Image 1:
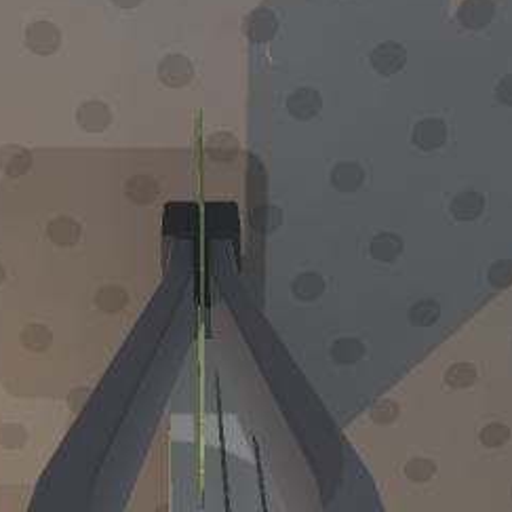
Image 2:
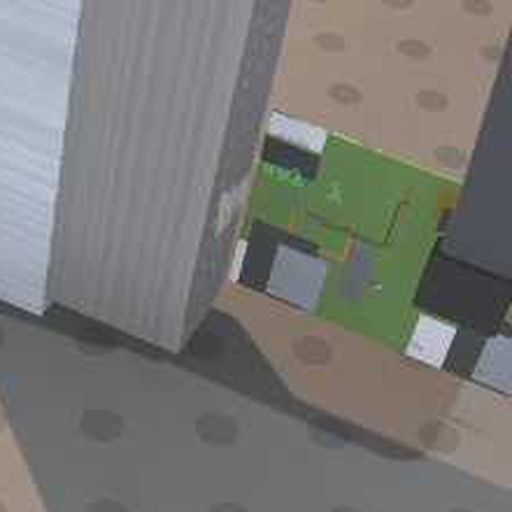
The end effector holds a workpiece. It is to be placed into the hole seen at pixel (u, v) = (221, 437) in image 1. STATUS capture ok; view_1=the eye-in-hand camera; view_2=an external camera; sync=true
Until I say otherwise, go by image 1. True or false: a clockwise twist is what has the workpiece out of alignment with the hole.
True
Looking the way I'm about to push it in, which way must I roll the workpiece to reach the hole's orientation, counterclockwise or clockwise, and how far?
Counterclockwise, 2°.
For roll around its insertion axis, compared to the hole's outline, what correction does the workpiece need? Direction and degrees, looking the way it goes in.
Counterclockwise 2°
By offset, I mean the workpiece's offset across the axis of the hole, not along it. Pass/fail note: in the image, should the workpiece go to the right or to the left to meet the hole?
To the right
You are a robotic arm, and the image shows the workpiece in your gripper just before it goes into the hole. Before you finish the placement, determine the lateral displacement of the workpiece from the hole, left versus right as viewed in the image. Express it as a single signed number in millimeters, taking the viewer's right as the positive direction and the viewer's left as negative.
-5.7 mm
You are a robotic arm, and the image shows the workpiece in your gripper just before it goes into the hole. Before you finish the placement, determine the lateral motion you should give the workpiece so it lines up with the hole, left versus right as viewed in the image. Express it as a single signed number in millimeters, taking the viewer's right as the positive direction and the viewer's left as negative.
+5.7 mm
